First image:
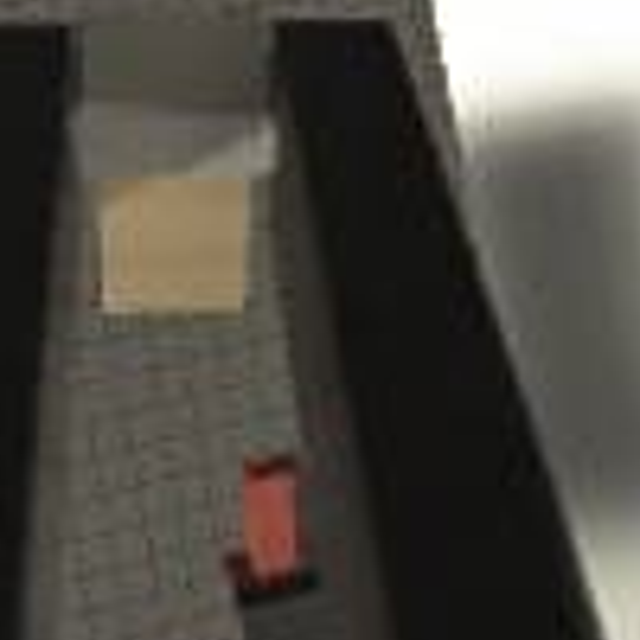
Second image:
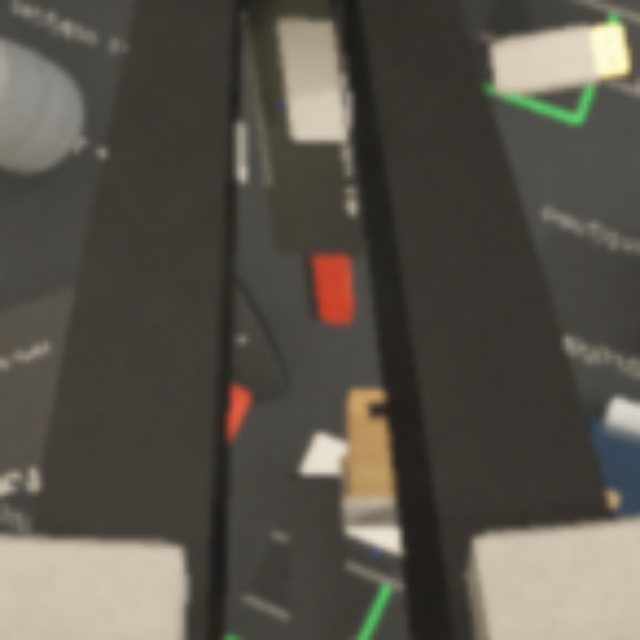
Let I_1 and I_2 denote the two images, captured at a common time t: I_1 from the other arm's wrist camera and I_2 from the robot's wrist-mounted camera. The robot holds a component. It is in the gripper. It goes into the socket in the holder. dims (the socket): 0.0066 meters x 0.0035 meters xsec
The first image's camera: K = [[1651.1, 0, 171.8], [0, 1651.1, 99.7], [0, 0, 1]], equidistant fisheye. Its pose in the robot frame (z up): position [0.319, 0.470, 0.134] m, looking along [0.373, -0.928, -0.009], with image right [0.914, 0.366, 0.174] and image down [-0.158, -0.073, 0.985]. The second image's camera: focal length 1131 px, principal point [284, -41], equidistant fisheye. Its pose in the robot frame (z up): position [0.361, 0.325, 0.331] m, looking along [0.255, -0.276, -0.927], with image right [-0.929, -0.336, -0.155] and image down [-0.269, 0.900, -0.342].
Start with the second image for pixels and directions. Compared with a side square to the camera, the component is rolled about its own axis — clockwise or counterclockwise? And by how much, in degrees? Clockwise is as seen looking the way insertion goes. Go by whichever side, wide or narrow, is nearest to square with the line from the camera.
Can't tell exactly from this view: somewhere between 47° clockwise and 8° clockwise. I'd look again from closer, or from another side.
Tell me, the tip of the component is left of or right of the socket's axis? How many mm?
9 mm left
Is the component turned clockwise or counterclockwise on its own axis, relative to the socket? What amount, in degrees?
Hard to tell from this view: probably between 28° clockwise and 1° counterclockwise. A closer look or another angle would help.
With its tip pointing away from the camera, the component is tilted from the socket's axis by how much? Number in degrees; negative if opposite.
8
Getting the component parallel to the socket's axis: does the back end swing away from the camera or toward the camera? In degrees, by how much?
8° away
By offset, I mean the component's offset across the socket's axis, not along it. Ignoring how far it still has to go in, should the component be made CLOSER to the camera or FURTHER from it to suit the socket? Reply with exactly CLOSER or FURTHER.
FURTHER
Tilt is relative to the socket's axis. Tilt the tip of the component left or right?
Left
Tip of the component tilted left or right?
Right
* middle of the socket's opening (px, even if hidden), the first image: [173, 271]
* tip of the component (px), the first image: [273, 467]
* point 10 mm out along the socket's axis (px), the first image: [172, 342]
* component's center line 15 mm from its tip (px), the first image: [281, 559]
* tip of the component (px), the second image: [332, 314]
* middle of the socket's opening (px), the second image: [388, 409]
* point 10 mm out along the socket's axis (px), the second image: [392, 366]
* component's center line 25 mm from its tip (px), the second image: [317, 190]
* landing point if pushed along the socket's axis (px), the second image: [329, 428]
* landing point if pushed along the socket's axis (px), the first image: [287, 304]
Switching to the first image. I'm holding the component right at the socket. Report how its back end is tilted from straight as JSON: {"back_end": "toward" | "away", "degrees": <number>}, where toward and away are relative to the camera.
{"back_end": "toward", "degrees": 7}
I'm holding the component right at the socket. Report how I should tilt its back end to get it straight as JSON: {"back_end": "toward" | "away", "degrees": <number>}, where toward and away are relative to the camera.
{"back_end": "away", "degrees": 7}
